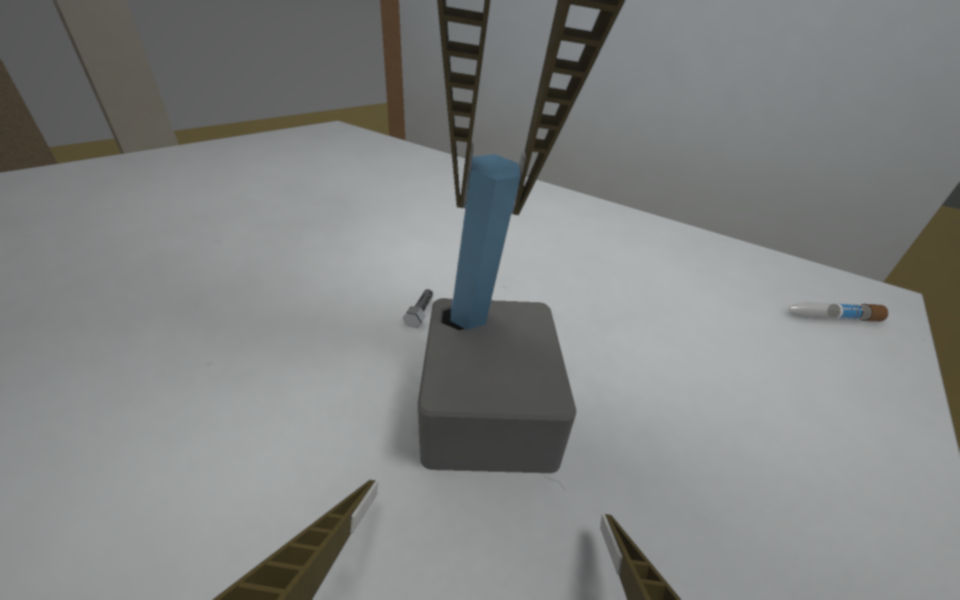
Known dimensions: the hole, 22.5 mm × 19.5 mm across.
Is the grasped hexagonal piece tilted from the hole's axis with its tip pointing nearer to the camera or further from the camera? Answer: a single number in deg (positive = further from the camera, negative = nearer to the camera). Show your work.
If it were straight, the grasped hexagonal piece would be seen about 52° from end-on
It's seen about 43° from end-on
Its top leans 52 - 43 = 9° nearer to the camera, so its tip points further from the camera
Answer: 9
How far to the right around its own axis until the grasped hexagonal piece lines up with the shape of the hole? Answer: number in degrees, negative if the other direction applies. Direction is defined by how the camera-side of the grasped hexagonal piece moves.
0
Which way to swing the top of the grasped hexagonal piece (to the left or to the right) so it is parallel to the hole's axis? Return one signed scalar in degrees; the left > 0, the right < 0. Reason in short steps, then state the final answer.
Tip at [468, 314]
50 mm back along its center line: [482, 240]
If it were straight, that would be at [472, 230]
The difference has a component of 9.3 px to the right
At about 2.17 px/mm, that's 9.3 / 2.17 = 4.3 mm
Its top leans asin(4.3 / 50) = 5° that way, so its tip points to the left
Answer: 5
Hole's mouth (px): [459, 316]
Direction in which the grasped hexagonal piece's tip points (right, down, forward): [-0.14, 0.71, 0.69]
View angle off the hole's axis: 52°
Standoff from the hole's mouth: 1.9 mm
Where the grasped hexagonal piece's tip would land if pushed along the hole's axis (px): [468, 317]
